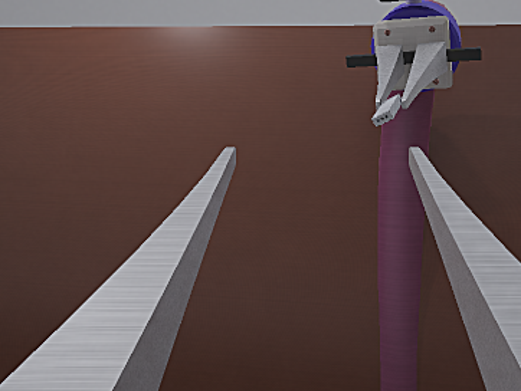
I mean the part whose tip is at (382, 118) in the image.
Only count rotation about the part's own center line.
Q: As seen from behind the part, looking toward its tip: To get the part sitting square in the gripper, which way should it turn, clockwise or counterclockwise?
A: counterclockwise
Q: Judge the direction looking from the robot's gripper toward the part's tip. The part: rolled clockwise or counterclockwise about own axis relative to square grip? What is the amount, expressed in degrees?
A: clockwise, 26°
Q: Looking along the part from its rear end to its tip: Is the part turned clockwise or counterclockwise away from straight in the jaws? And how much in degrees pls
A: clockwise, 26°
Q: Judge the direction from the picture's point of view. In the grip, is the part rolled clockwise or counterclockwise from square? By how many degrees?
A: counterclockwise, 26°
